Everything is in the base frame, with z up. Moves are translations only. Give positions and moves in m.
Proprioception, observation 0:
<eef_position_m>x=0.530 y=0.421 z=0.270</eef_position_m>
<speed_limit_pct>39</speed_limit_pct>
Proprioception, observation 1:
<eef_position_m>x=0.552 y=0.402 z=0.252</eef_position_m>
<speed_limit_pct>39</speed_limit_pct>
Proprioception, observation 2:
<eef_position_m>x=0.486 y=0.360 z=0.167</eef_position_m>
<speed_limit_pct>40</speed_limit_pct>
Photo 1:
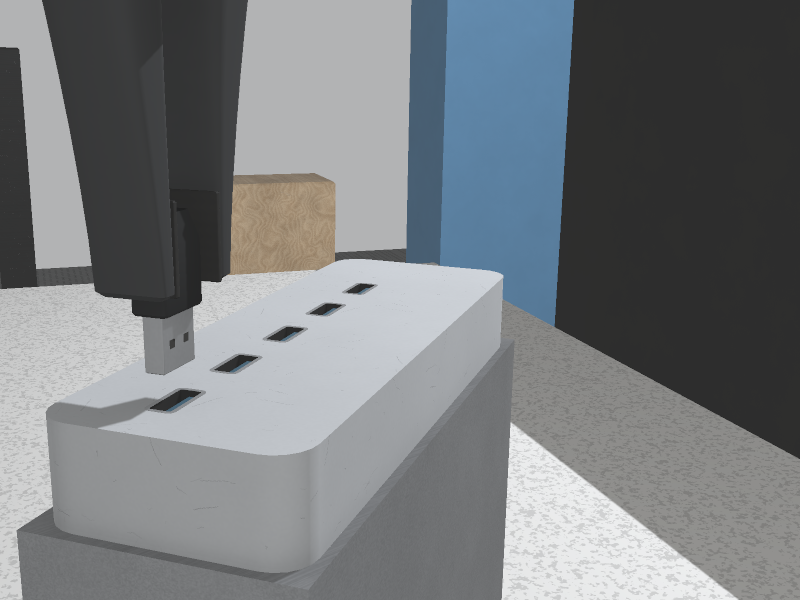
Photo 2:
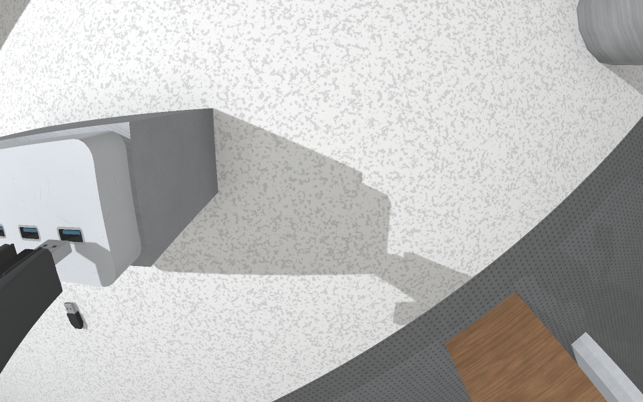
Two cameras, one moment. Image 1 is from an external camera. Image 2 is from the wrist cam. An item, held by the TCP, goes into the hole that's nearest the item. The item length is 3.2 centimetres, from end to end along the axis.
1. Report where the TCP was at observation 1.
x=0.552 y=0.402 z=0.252
